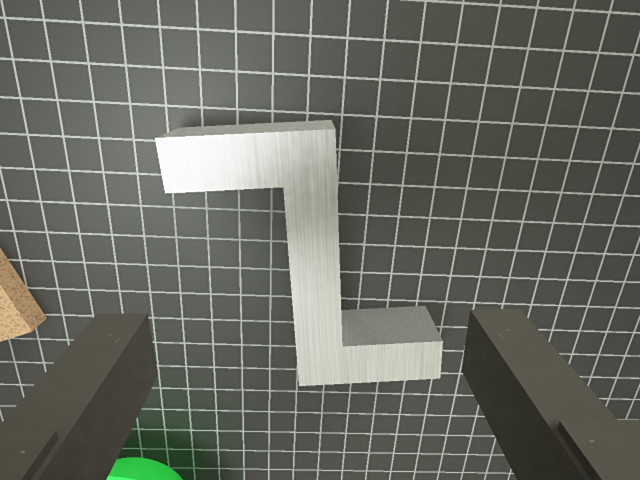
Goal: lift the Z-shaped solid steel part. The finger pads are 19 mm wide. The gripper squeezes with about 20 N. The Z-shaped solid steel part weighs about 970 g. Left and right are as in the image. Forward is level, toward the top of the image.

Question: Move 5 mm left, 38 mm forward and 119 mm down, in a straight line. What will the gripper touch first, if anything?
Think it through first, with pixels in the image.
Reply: Path of the gripper's tip: [310, 341] to [298, 128]
Height above the table: 94 mm to -25 mm
After 69 mm, a finger hits the Z-shaped solid steel part at [165, 192].
Answer: The Z-shaped solid steel part
